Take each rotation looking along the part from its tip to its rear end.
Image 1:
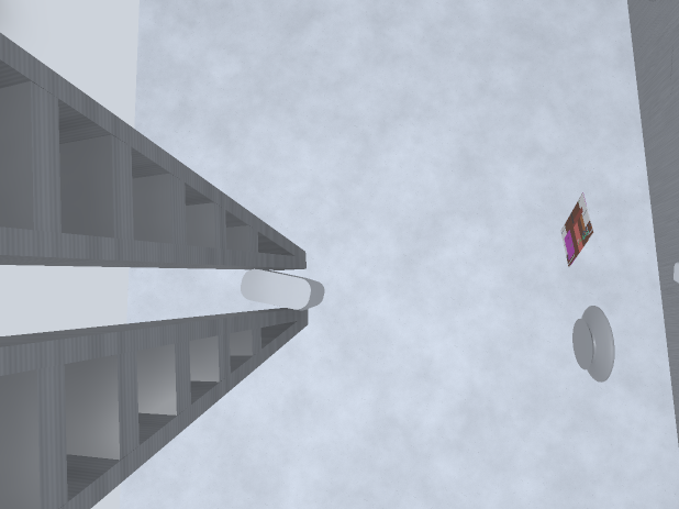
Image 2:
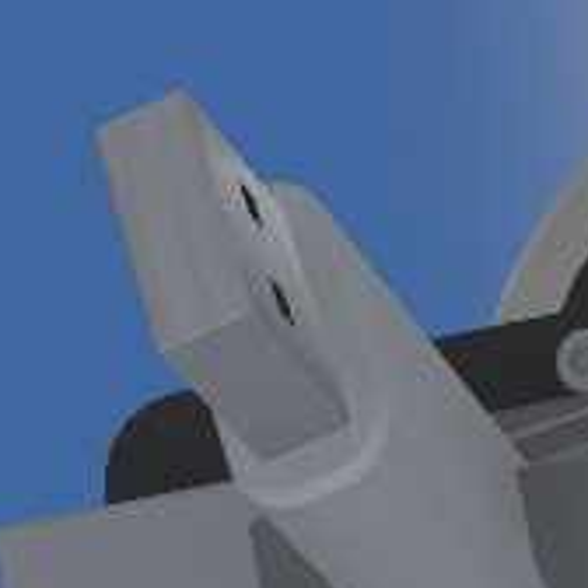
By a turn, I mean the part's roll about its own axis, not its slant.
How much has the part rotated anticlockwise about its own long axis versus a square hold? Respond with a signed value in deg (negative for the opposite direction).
+14
